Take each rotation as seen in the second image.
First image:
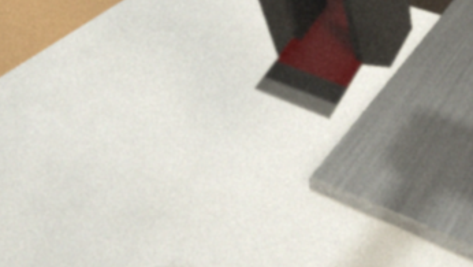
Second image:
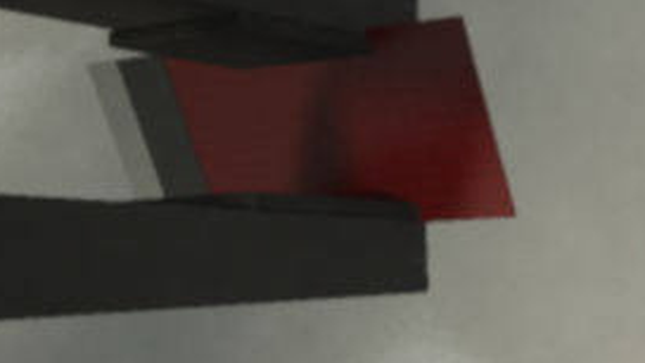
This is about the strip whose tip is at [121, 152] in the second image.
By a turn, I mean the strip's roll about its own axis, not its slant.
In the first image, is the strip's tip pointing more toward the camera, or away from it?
Toward

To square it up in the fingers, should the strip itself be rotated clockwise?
Yes

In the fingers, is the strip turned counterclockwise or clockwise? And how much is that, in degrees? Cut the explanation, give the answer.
Counterclockwise, 18.3°
